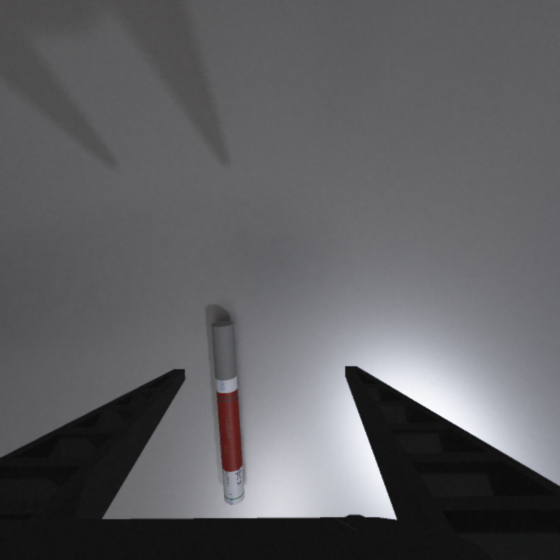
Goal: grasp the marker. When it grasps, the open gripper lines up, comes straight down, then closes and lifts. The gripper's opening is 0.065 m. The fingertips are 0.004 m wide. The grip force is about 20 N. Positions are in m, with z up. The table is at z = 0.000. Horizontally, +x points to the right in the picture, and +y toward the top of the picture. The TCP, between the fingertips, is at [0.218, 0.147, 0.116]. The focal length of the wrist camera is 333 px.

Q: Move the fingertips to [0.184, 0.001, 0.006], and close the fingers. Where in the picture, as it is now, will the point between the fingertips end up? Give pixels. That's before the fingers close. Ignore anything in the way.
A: [232, 492]

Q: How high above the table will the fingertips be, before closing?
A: 0.006 m

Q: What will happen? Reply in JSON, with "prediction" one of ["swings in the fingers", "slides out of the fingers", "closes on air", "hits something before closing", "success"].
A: {"prediction": "success"}
